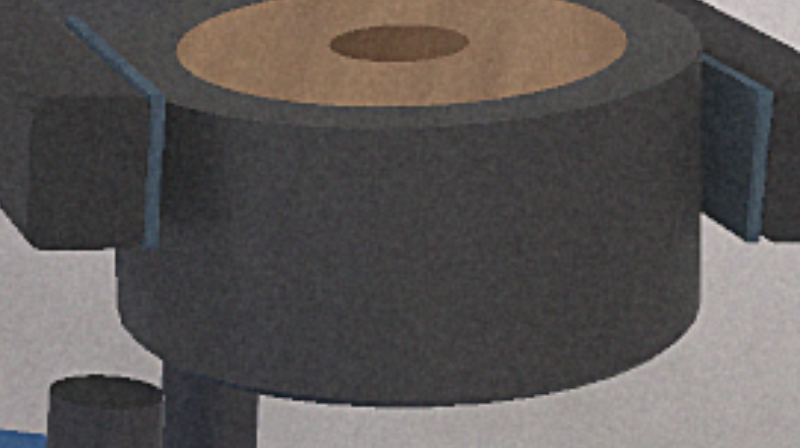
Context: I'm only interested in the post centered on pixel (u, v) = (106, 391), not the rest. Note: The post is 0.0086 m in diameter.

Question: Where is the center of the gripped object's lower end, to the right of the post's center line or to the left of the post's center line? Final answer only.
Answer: Right
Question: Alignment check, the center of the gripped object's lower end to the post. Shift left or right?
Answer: Left
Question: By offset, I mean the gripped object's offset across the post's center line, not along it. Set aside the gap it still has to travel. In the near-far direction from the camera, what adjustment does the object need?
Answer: Move it nearer the camera.
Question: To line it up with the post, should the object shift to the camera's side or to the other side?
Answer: the camera's side
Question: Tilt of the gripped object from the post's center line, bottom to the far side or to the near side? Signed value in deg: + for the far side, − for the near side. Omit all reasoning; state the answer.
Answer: +4.1
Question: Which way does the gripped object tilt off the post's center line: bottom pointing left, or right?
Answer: Right
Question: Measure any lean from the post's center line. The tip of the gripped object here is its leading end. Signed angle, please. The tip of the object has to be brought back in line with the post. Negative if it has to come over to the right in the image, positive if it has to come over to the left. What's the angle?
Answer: 5.0°
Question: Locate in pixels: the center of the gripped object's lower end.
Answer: [404, 308]
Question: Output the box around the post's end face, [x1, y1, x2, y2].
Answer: [49, 374, 164, 409]
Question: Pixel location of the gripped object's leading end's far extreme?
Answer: [398, 219]
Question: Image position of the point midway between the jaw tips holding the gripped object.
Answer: [460, 170]
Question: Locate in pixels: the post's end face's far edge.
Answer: [109, 375]
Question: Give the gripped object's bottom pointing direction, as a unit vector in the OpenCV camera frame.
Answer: [0.08, 0.95, 0.29]
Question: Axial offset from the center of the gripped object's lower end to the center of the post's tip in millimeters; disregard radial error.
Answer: 4.6 mm
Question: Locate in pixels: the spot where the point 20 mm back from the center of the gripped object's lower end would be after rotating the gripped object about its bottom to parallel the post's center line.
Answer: [422, 53]
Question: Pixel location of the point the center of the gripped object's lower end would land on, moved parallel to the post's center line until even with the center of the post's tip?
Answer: [399, 366]
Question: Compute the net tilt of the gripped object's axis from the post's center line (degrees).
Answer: 6.5 deg
